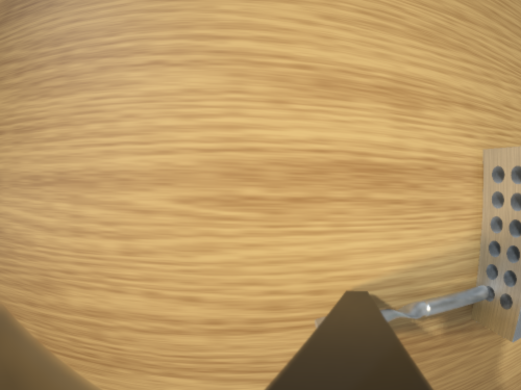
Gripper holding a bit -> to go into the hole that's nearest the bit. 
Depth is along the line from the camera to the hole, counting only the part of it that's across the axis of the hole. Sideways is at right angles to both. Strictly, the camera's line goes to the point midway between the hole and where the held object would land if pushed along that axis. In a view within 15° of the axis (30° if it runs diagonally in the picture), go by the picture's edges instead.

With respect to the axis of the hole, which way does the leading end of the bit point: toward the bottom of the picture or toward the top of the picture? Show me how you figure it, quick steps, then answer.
Leading end at (484, 292)
50 mm back along its center line: (392, 315)
If it were straight, that would be at (392, 319)
The difference has a component of 4.1 px toward the top of the picture
At about 2.52 px/mm, that's 4.1 / 2.52 = 1.6 mm
Its tail end leans asin(1.6 / 50) = 2° that way, so its leading end points toward the bottom of the picture
Final answer: down
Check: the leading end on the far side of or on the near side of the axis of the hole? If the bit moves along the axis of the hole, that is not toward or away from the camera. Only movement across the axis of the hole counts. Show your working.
Leading end at (484, 292), hole at (488, 293)
Gap along the axis ≈ 0.2 mm
Pushed straight in, it lands at (484, 292)
Its miss has a component of 3.9 px to the far side
Scale that way ≈ 1.48 px/mm
Offset = 3.9 / 1.48 = 2.6 mm
Final answer: far side
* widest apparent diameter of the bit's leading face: 12 px
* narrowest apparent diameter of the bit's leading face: 8 px
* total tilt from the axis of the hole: 2°
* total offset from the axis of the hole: 3.0 mm
